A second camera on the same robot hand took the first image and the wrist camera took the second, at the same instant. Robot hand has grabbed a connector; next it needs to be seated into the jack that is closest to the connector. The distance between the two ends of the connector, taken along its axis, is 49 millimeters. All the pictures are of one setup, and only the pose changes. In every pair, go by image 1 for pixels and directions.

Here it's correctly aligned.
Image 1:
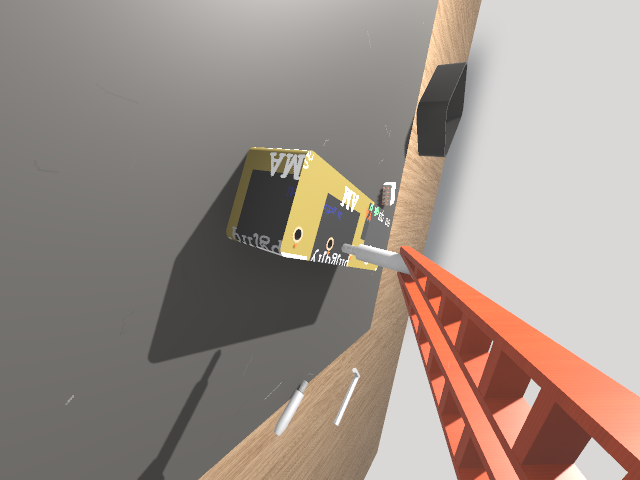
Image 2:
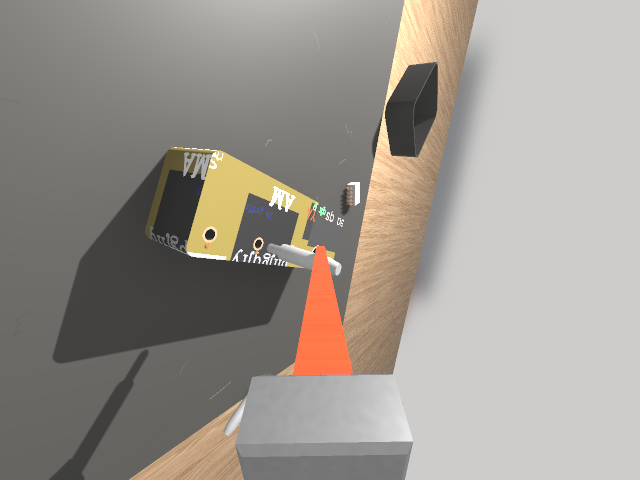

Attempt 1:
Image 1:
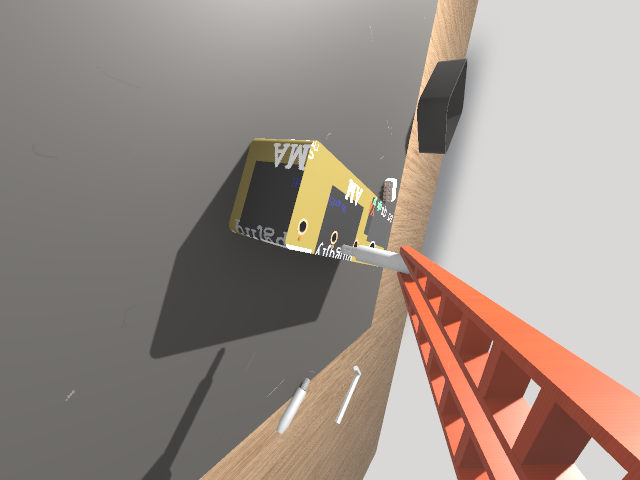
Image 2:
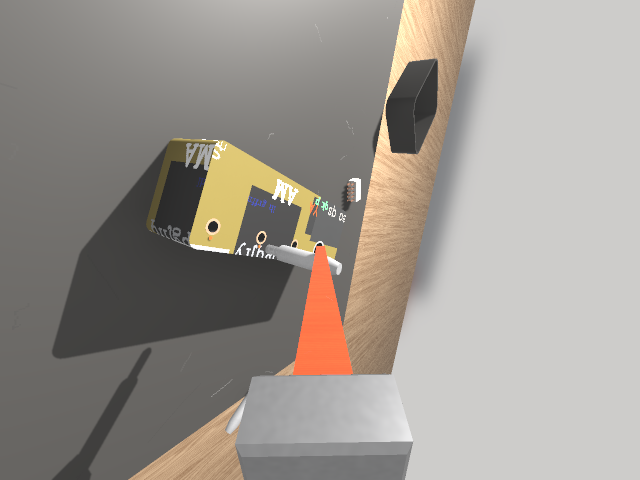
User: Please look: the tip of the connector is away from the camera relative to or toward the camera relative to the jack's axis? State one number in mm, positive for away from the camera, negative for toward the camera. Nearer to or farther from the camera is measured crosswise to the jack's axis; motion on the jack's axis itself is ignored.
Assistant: -0.1

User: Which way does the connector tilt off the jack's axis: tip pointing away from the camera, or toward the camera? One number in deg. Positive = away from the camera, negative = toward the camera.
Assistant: -2

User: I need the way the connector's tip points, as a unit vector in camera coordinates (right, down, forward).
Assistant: [-0.86, -0.20, 0.48]
